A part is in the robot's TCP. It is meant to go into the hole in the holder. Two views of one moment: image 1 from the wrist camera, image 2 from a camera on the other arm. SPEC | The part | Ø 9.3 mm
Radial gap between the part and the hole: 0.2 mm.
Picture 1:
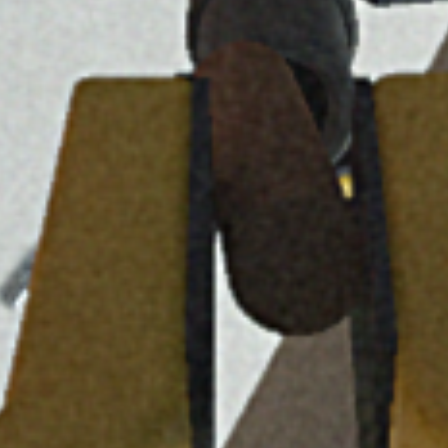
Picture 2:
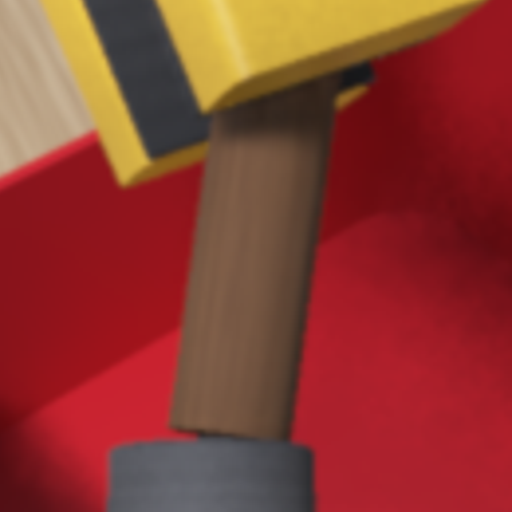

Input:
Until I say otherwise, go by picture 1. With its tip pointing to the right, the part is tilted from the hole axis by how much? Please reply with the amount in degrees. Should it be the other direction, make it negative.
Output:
-5
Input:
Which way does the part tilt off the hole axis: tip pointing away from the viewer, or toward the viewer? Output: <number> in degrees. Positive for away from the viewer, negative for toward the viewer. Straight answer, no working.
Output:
7
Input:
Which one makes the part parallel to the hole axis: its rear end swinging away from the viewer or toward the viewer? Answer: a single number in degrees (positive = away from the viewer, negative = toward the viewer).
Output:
7
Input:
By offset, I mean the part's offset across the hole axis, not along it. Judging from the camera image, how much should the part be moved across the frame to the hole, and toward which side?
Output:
2.9 mm toward the right
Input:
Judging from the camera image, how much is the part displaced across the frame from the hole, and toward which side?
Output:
2.9 mm toward the left
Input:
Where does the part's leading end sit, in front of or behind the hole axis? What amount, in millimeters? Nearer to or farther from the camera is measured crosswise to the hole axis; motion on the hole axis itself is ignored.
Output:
in front, 2.5 mm
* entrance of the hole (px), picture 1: (275, 111)
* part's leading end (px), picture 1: (243, 91)
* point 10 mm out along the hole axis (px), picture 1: (278, 159)
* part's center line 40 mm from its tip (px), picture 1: (298, 265)
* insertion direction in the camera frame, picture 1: [0.01, -0.24, 0.97]
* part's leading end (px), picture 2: (229, 437)
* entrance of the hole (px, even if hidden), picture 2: (211, 448)
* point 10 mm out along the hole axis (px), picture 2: (210, 311)
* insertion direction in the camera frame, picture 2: [0.00, 0.99, -0.17]
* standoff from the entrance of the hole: 1.1 mm
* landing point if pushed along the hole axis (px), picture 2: (229, 452)
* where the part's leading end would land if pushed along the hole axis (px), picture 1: (243, 86)
